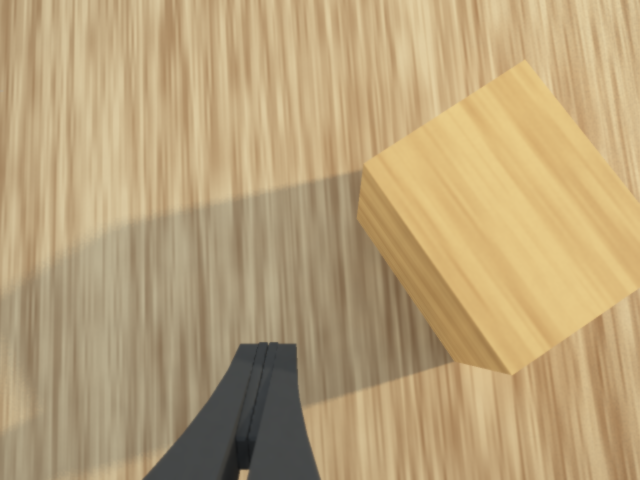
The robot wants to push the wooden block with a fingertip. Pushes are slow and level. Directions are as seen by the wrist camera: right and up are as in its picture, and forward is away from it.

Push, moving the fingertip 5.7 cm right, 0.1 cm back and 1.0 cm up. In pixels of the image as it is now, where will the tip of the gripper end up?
(522, 310)

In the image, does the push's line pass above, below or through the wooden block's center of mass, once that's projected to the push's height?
Below it

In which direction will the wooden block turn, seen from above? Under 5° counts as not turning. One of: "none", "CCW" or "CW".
CCW

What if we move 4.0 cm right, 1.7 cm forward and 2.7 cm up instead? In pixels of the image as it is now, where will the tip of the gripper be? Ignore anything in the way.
(429, 235)

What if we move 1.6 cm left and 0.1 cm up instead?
(201, 352)
